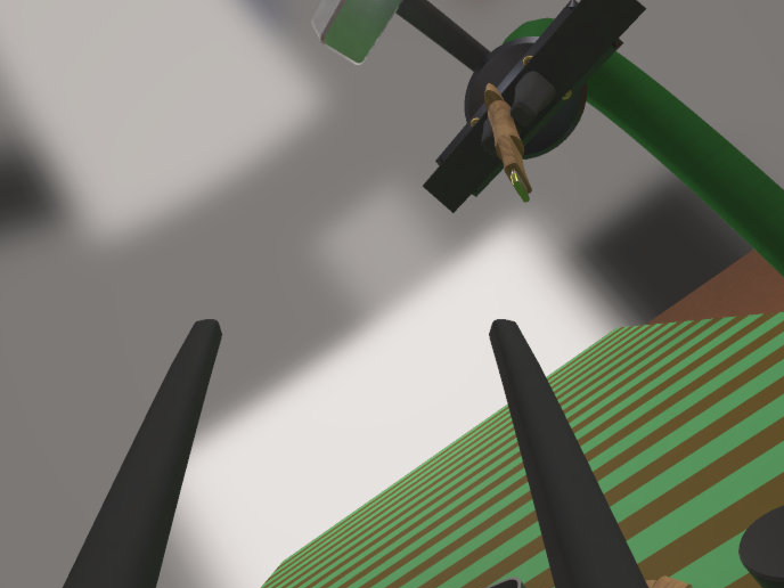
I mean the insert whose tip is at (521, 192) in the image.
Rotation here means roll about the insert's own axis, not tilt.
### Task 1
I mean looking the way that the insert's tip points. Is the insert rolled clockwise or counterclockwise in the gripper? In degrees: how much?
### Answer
18.3 deg counterclockwise
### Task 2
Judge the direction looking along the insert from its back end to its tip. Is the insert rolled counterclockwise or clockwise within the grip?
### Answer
Counterclockwise
